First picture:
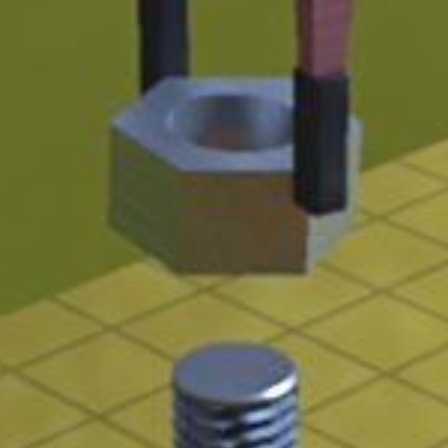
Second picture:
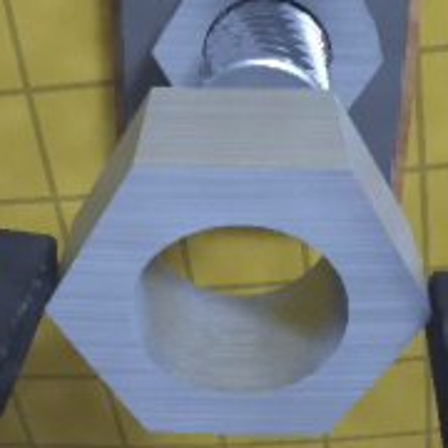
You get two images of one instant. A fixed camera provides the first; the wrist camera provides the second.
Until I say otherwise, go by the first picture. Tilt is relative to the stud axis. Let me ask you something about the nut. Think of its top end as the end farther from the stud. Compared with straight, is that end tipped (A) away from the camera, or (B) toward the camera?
B
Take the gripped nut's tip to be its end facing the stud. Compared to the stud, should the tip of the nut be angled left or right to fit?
Right.
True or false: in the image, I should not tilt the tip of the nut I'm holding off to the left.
True
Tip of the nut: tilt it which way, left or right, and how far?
3° to the right
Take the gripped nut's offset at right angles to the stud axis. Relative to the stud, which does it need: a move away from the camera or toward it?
toward
